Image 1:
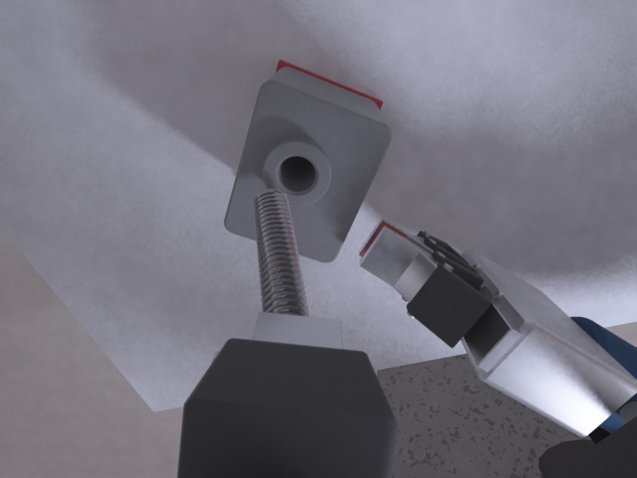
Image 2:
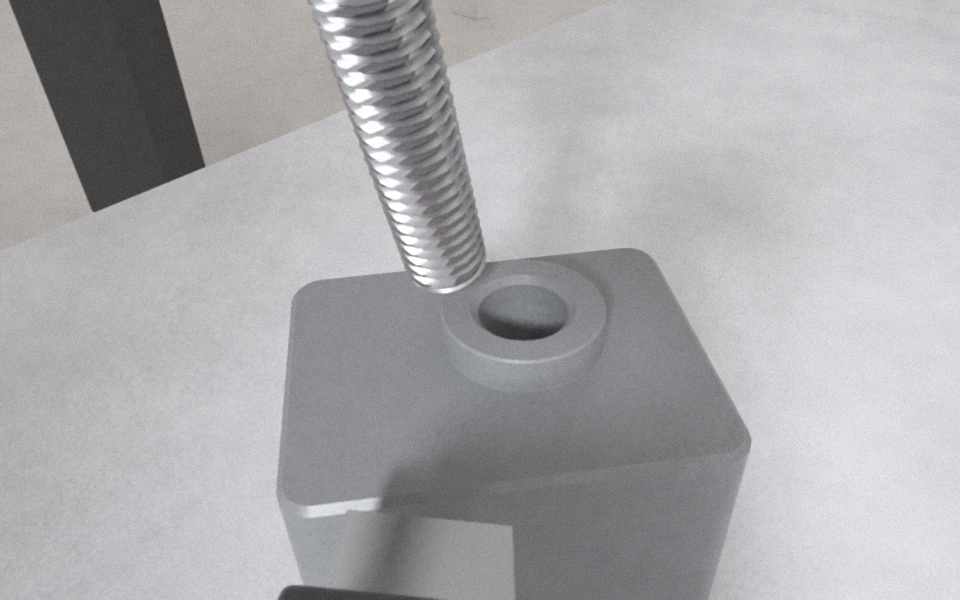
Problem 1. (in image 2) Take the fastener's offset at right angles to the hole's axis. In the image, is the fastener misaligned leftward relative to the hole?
Yes

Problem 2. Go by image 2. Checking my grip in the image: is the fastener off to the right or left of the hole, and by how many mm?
Left, 14.2 mm

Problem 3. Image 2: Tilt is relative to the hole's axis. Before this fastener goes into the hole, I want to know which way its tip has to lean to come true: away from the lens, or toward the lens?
Toward the lens

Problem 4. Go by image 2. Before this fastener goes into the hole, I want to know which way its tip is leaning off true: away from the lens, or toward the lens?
Away from the lens

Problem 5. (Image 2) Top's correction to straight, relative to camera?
17° away from the camera.

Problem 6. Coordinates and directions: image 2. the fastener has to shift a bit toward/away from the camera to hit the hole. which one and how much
toward, 5.8 mm

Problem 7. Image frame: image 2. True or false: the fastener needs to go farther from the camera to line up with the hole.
False

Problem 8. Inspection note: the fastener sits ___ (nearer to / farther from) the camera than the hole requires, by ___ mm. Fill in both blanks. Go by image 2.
Farther from, 5.8 mm

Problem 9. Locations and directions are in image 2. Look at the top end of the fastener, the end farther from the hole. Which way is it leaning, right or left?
Left

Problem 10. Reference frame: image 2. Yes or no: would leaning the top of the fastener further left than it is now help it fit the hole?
no

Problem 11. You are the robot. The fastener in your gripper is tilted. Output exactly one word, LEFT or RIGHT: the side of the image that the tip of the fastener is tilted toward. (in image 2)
RIGHT
